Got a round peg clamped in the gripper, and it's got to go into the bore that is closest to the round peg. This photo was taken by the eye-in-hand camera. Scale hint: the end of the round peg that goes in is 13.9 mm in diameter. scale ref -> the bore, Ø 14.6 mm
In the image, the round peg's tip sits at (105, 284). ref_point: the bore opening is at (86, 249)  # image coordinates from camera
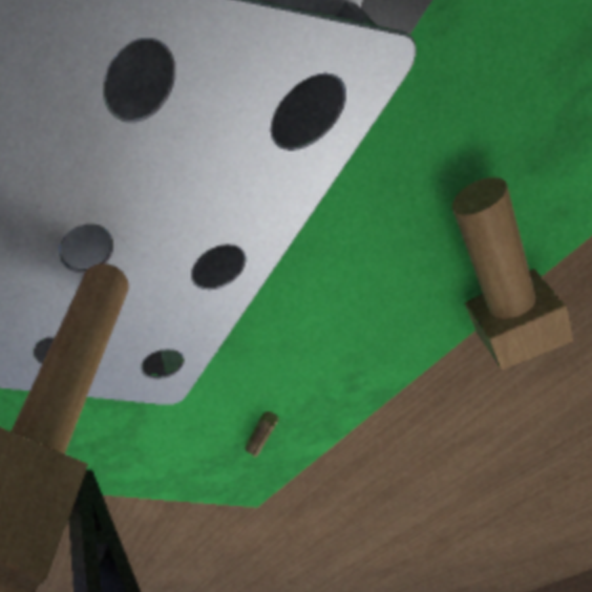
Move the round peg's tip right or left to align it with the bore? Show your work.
Tip at (105, 284), bore at (86, 249)
Gap along the axis ≈ 6.9 mm
Pushed straight in, it lands at (102, 269)
Its miss has a component of 13.8 px right
Scale that way ≈ 3.52 px/mm
Offset = 13.8 / 3.52 = 3.9 mm
Final answer: Left
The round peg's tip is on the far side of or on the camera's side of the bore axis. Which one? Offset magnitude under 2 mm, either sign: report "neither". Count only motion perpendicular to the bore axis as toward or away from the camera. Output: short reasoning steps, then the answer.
Tip at (105, 284), bore at (86, 249)
Gap along the axis ≈ 6.9 mm
Pushed straight in, it lands at (102, 269)
Its miss has a component of 23.5 px away from the camera
Scale that way ≈ 2.97 px/mm
Offset = 23.5 / 2.97 = 7.9 mm
Final answer: Far side
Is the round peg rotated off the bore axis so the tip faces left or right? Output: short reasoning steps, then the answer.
Tip at (105, 284)
50 mm back along its center line: (50, 412)
If it were straight, that would be at (126, 420)
The difference has a component of 73.8 px left
At about 4.17 px/mm, that's 73.8 / 4.17 = 17.7 mm
Its back end leans asin(17.7 / 50) = 21° that way, so its tip points right
Final answer: Right
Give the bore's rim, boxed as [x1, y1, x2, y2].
[60, 225, 111, 271]
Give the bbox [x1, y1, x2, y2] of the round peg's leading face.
[82, 263, 128, 304]
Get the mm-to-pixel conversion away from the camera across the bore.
3.1
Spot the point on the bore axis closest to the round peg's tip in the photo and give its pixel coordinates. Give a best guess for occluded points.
(88, 264)
